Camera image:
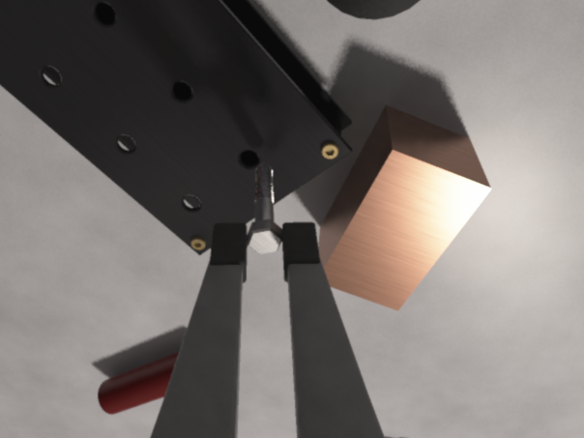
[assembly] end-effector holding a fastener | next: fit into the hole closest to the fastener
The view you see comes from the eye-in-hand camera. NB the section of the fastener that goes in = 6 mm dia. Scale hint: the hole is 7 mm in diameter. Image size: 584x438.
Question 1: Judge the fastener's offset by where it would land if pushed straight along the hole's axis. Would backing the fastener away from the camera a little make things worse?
No

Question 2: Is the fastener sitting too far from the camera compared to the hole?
No

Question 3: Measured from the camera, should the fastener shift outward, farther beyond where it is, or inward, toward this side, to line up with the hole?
Outward

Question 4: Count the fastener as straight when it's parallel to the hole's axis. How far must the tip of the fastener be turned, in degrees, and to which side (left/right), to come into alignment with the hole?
8.8 degrees, right

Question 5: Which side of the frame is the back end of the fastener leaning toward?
Right

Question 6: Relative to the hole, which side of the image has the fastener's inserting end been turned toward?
Left

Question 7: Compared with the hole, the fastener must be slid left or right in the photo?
Left
